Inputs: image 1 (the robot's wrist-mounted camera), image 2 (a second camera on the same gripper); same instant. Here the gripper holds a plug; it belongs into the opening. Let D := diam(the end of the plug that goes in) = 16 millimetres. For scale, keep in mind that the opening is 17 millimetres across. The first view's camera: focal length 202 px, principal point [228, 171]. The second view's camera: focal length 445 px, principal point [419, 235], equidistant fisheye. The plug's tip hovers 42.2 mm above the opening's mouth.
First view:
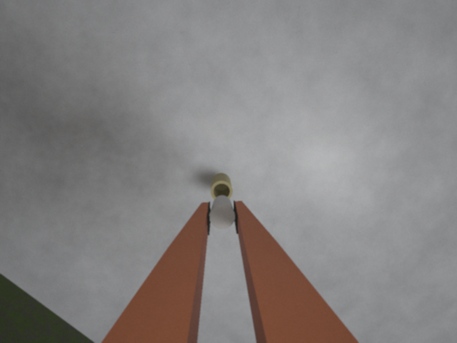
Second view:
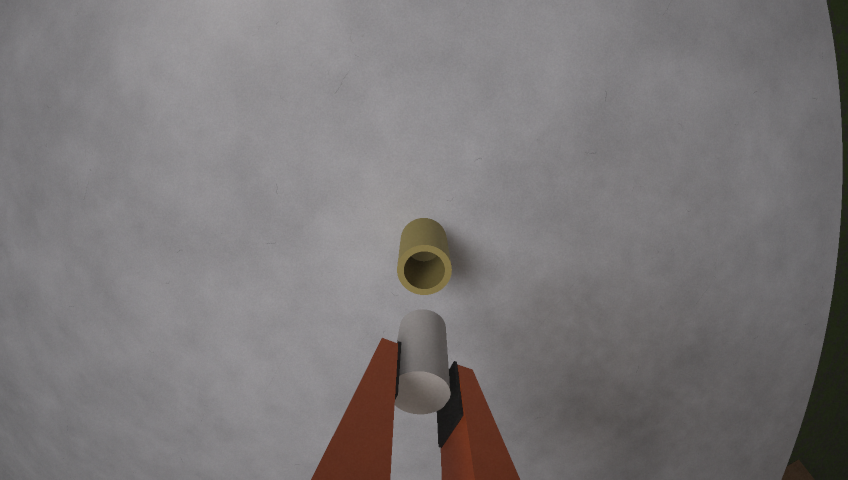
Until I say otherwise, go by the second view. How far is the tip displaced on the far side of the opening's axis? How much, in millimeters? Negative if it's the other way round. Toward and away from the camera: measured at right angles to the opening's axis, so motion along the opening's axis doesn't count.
2.1
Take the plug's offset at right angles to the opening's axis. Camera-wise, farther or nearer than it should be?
Farther
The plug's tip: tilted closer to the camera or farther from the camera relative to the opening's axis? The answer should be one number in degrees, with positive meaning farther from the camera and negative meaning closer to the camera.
-5.6
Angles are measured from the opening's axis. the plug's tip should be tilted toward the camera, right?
no
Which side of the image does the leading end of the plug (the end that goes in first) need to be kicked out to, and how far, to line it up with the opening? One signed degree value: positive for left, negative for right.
2.2°
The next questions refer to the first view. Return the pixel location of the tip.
[222, 204]
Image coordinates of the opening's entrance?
[221, 191]
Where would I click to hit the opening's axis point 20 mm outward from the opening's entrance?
[221, 198]
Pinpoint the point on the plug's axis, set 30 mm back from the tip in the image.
[222, 216]
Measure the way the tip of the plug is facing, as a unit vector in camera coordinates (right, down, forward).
[-0.04, -0.10, 0.99]
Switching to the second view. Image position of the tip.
[422, 328]
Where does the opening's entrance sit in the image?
[424, 270]
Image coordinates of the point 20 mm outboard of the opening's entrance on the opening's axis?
[424, 292]
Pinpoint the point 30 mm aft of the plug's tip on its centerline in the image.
[419, 392]
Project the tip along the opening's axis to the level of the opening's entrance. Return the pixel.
[422, 275]
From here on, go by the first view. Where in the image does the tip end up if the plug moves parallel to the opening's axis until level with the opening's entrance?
[221, 189]
